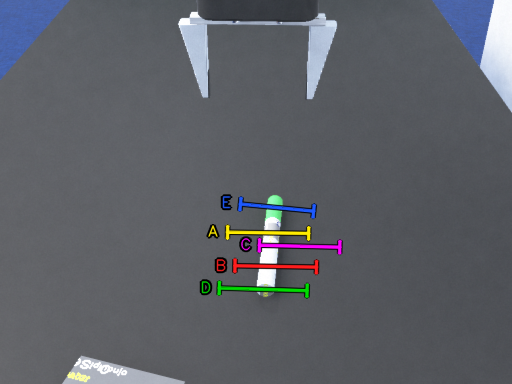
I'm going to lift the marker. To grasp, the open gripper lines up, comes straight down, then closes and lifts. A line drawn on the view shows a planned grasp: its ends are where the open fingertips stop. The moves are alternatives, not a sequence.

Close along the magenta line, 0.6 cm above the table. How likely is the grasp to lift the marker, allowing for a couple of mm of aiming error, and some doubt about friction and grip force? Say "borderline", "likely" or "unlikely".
likely

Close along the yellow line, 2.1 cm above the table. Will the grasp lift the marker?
No.
